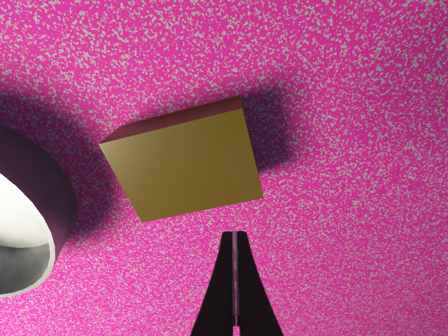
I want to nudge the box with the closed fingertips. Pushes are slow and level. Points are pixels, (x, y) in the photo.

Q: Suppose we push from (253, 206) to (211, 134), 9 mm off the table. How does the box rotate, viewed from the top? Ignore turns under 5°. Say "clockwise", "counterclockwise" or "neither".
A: counterclockwise
